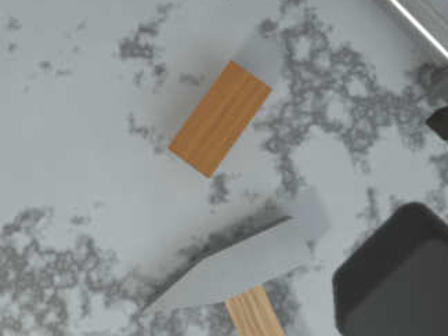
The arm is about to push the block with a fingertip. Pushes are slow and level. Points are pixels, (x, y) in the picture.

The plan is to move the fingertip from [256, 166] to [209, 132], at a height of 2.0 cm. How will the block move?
It slides, and turns clockwise by about 35° (seen from above).
